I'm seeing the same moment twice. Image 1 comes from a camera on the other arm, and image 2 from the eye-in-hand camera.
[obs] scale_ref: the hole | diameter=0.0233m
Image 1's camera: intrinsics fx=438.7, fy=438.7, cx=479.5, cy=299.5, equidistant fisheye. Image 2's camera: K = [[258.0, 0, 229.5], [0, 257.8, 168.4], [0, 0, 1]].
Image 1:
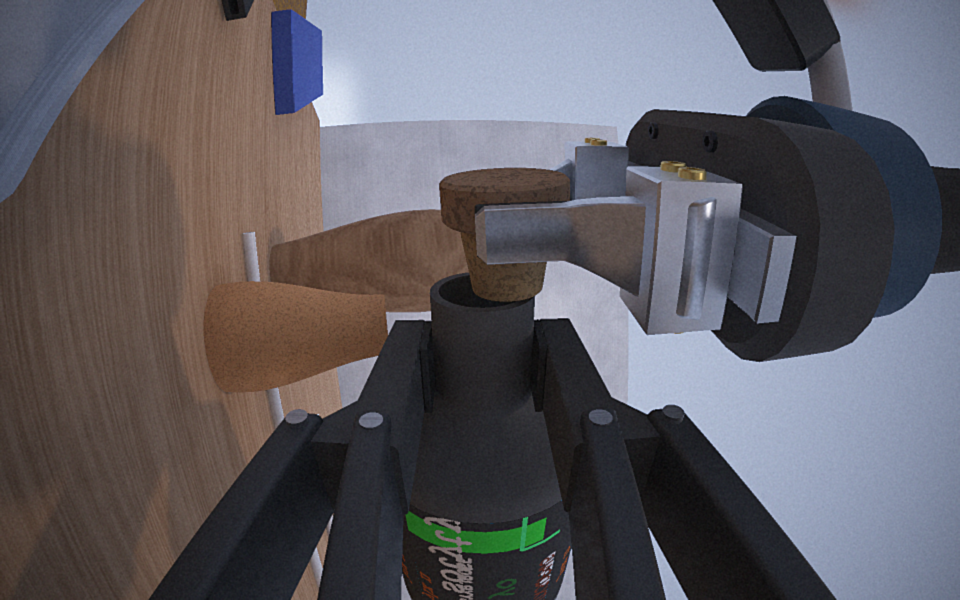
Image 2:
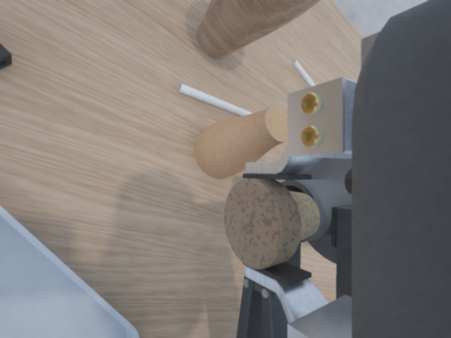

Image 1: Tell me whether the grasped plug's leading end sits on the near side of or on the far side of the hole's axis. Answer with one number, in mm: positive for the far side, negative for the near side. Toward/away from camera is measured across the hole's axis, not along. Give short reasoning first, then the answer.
Image 1: leading end at [507, 286], hole at [482, 289]
Image 2: leading end at [301, 214], hole at [289, 211]
Let g be the gap along the axis, d the offset away from image 1's camera, and s the offset to the right in image 1
s ≈ 6.7 mm
In image 1 it looks 0.7 mm out along the axis: 0.93 g + 0.38 d - 0.01 s = 0.7
In image 2 it looks 1.9 mm across the axis (down is positive): -0.96 d + 0.27 s = 1.9
Solving: g = 0.9 mm, d = -0.1 mm
So: -0.1
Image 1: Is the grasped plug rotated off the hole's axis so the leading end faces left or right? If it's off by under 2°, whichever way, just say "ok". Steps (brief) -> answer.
Leading end at [507, 286]
20 mm back along its center line: [505, 212]
If it were straight, that would be at [508, 212]
The difference has a component of 3.5 px left
At about 4.01 px/mm, that's 3.5 / 4.01 = 0.9 mm
Its rear end leans asin(0.9 / 20) = 3° that way, so its leading end points right
So: right
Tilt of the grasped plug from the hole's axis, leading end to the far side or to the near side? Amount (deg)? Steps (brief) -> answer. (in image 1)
Leading end at [507, 286]
20 mm back along its center line: [505, 212]
If it were straight, that would be at [508, 212]
The difference has a component of 0.4 px to the near side
At about 0.85 px/mm, that's 0.4 / 0.85 = 0.5 mm
Its rear end leans asin(0.5 / 20) = 1° that way, so its leading end points to the far side
So: 1° to the far side
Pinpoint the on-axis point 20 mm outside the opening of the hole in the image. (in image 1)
[482, 215]
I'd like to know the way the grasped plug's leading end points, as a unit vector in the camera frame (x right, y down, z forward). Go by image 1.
[0.05, 0.91, 0.42]
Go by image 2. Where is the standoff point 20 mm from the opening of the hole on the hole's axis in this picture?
[257, 215]
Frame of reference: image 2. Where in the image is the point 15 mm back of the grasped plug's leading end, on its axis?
[275, 218]
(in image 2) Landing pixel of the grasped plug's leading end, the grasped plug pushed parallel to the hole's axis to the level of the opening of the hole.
[302, 214]
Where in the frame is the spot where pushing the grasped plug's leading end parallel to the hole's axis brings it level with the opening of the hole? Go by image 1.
[507, 289]
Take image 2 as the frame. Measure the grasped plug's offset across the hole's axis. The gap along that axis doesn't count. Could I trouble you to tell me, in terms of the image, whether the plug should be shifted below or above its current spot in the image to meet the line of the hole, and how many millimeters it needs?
Above, 2.0 mm
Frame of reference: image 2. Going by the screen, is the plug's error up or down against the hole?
The error is down on the screen.
